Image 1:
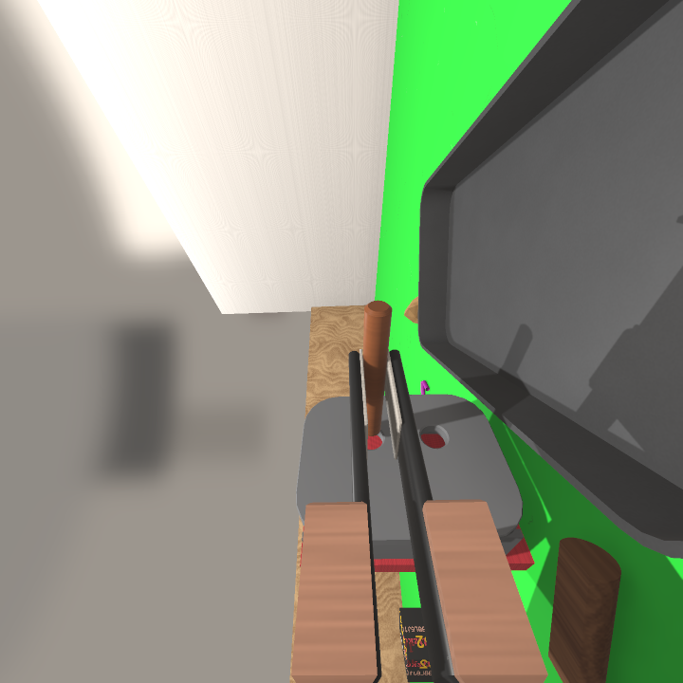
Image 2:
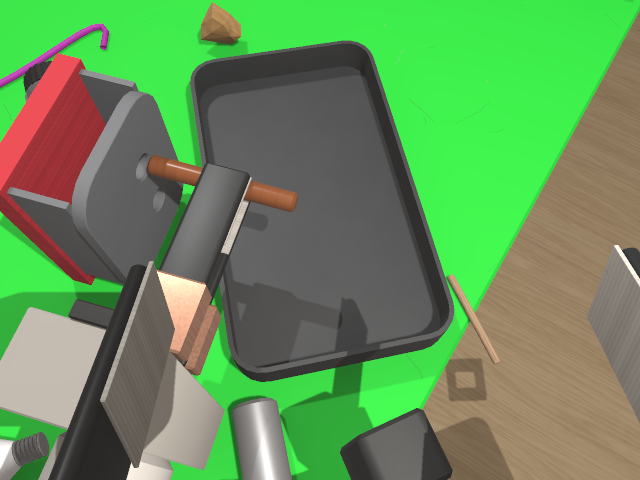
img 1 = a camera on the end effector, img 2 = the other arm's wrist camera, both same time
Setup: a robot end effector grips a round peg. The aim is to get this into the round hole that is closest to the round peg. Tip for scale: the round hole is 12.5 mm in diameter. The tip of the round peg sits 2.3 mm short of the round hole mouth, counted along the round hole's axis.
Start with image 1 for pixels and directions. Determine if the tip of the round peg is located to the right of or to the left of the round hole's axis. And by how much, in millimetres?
0.0 mm
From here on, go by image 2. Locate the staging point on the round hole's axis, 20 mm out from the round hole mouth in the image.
(183, 178)
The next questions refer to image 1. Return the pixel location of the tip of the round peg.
(370, 429)
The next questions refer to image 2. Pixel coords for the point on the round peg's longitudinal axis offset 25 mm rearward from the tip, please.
(200, 177)
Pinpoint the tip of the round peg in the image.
(150, 164)
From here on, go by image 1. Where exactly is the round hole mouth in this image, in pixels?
(370, 437)
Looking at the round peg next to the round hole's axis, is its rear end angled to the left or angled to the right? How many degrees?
1° right
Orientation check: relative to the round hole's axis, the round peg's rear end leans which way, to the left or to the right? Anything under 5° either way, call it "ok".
ok
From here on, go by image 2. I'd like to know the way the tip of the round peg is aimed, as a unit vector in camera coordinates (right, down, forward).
[-0.96, -0.26, 0.08]
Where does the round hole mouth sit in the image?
(143, 167)
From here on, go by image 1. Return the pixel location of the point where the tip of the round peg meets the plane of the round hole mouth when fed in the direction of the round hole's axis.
(370, 432)
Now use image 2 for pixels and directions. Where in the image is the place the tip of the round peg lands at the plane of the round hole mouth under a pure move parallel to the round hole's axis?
(146, 162)
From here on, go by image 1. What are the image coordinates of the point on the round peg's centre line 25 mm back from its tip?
(372, 396)
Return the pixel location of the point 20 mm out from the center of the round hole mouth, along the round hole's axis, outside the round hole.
(371, 411)
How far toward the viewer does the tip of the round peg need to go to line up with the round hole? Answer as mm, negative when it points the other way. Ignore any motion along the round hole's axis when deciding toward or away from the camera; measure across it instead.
2.9
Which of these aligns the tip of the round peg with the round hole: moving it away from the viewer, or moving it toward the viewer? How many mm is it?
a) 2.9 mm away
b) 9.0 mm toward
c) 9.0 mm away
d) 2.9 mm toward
d
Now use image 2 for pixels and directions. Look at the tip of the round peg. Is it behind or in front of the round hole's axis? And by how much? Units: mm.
1.6 mm behind
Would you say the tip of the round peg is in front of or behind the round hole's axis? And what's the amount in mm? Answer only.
1.6 mm behind
